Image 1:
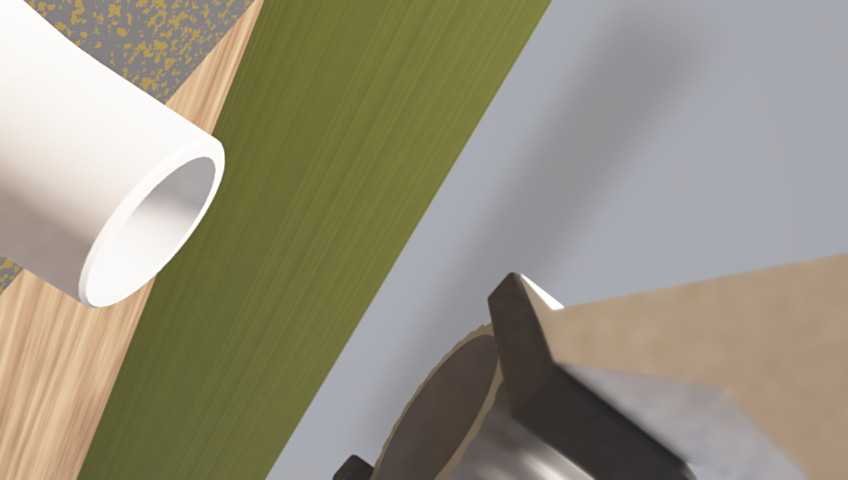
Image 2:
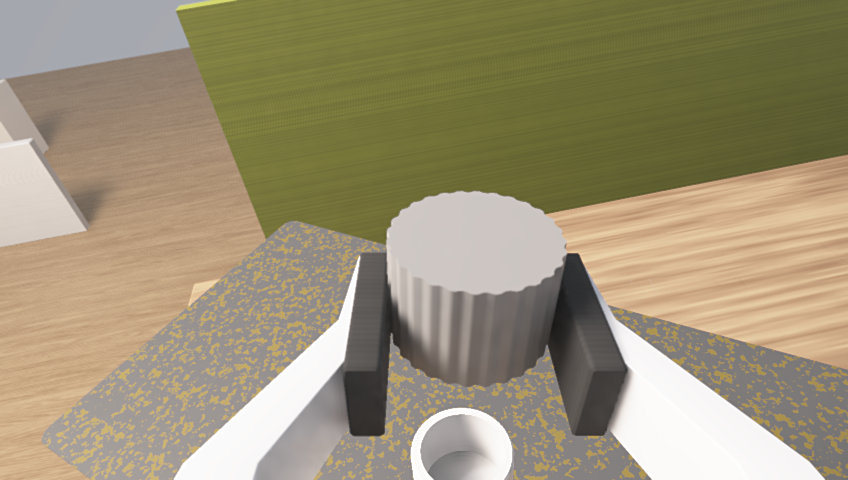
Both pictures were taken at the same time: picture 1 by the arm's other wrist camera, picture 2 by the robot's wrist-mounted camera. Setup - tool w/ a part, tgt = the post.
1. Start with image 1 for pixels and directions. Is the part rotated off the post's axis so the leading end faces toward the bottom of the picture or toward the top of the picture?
Up

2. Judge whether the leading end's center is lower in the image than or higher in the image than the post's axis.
Lower

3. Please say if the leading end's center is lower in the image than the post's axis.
Yes

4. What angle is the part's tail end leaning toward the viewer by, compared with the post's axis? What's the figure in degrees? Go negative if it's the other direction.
-1.6

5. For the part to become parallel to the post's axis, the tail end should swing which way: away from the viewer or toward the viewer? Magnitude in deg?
Toward, 1.6°
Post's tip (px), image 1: (163, 224)
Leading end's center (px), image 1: (434, 416)
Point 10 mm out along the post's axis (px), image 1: (222, 262)
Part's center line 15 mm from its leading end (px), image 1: (509, 470)
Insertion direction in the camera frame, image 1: [-0.83, -0.55, -0.09]
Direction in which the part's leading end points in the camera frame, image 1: [-0.79, -0.61, -0.10]
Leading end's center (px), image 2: (468, 323)
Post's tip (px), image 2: (462, 449)
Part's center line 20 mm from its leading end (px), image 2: (474, 253)
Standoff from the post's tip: 49.6 mm
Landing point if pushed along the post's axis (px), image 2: (470, 451)
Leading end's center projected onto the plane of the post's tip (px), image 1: (153, 239)
